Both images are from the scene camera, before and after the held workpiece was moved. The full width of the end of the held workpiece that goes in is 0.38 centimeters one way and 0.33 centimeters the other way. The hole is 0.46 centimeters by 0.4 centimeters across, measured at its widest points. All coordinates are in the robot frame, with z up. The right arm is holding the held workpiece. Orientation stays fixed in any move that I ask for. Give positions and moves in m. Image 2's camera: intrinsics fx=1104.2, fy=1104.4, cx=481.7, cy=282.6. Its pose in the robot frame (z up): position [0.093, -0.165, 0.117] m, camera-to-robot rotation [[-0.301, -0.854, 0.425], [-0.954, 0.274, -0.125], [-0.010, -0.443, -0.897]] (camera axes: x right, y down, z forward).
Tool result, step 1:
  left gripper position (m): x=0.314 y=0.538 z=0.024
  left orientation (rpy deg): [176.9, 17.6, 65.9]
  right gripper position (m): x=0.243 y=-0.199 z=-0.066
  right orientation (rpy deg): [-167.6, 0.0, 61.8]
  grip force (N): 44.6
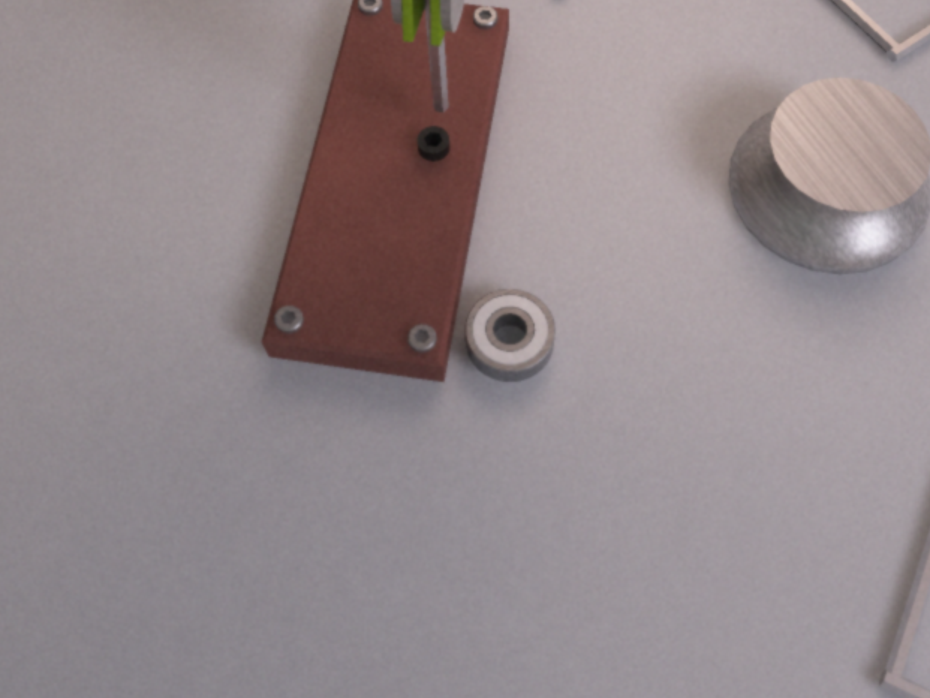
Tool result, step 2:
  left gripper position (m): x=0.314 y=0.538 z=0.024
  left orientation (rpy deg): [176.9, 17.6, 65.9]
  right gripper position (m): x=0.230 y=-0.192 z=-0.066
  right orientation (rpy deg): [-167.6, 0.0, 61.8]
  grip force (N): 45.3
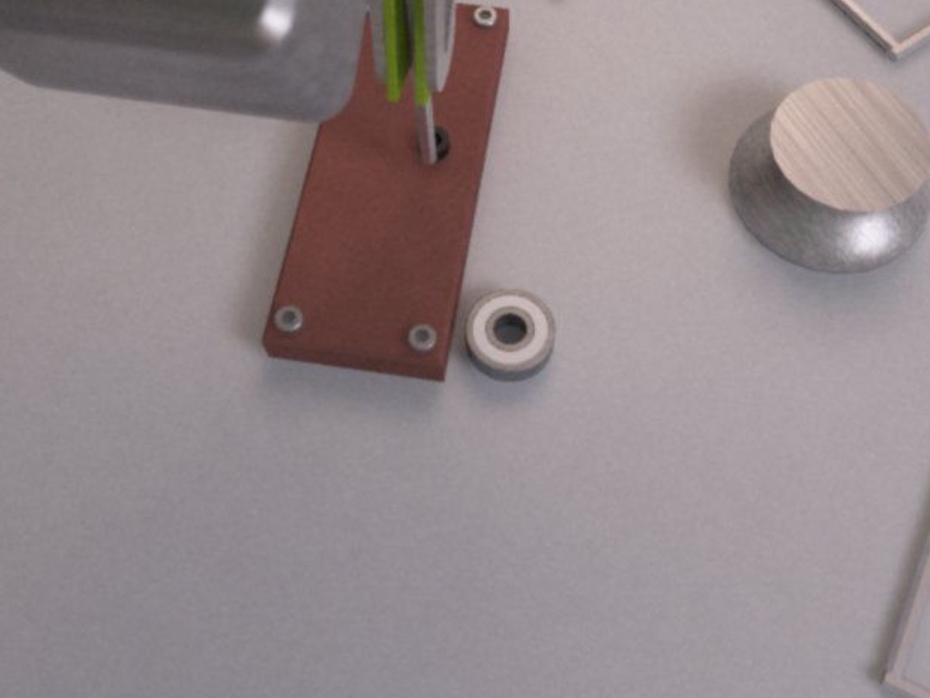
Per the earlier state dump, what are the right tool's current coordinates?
x=0.230 y=-0.192 z=-0.066
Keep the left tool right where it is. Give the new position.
x=0.314 y=0.538 z=0.024
